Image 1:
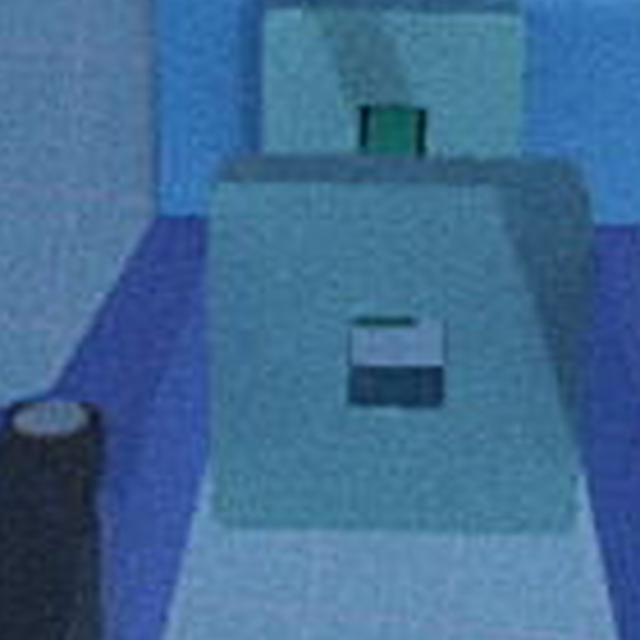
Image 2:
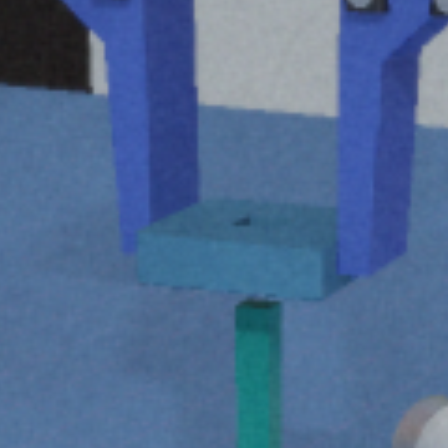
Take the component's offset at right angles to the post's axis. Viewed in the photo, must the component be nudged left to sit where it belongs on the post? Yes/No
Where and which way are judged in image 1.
Yes
